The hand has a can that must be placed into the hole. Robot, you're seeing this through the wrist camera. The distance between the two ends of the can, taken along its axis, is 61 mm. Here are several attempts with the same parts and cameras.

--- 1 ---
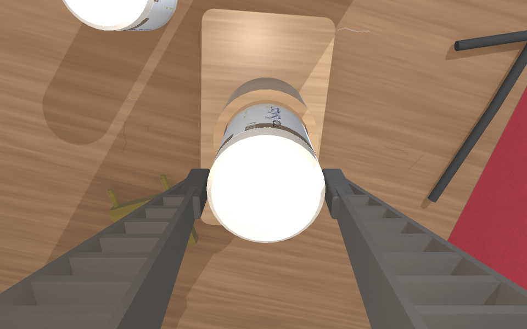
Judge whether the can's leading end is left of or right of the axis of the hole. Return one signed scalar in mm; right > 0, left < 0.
0.0
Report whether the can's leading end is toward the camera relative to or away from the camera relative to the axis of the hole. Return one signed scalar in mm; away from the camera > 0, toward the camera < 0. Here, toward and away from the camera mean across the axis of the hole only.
0.0
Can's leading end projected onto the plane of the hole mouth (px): (266, 142)
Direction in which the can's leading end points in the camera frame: [0.00, -0.35, 0.94]
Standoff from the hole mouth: 3.3 mm

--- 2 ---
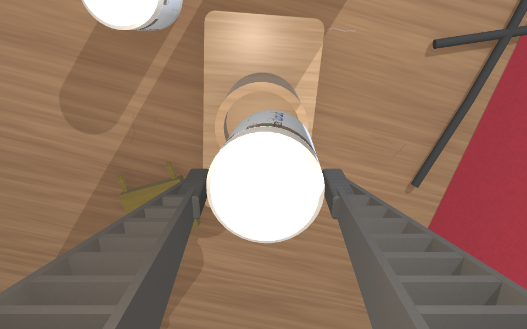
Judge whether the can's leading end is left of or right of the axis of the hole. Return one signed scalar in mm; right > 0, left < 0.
5.3
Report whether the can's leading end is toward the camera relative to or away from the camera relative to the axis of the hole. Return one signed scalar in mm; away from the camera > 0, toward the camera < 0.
3.6
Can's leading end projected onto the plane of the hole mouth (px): (270, 135)
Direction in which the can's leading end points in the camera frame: [0.05, -0.28, 0.96]
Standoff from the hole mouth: 29.7 mm

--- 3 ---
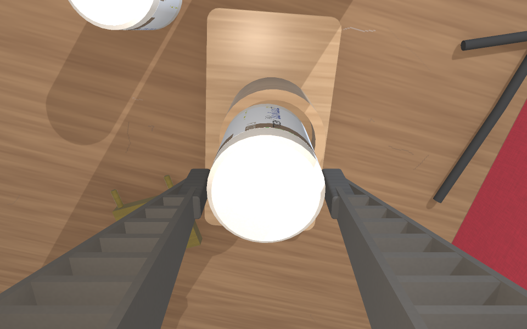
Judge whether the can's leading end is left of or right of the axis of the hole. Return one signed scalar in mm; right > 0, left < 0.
-3.4
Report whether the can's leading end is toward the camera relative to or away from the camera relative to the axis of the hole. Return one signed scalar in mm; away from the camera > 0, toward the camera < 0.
0.2
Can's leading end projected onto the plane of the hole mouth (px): (266, 143)
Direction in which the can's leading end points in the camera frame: [0.00, -0.35, 0.94]
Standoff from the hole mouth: 1.8 mm
